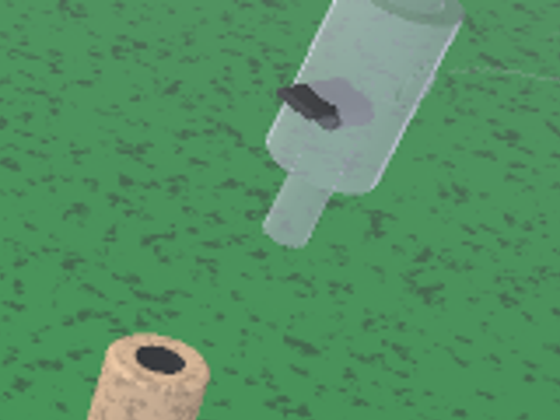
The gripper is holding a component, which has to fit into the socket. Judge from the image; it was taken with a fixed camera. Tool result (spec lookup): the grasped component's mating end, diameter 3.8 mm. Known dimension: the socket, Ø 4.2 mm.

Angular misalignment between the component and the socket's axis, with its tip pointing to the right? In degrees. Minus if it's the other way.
-7

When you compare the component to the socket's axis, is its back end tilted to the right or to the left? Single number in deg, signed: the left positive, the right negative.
-7

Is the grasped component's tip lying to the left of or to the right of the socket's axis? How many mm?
Right, 6.5 mm

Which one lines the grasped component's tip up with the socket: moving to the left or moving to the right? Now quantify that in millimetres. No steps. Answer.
Left, 6.5 mm

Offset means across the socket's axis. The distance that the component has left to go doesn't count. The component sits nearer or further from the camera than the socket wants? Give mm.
Further, 15.7 mm.

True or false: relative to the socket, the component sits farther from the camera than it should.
True

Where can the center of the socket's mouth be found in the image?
[159, 359]

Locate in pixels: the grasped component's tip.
[284, 235]

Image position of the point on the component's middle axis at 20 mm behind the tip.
[392, 19]

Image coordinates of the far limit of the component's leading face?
[287, 224]

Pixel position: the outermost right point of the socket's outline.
[185, 366]

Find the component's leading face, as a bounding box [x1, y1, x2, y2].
[263, 221, 305, 248]

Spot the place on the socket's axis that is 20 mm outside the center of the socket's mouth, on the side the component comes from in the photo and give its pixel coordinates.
[229, 135]

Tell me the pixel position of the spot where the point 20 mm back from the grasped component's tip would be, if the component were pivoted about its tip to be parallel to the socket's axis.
[360, 9]

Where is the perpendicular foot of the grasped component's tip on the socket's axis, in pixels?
[178, 301]
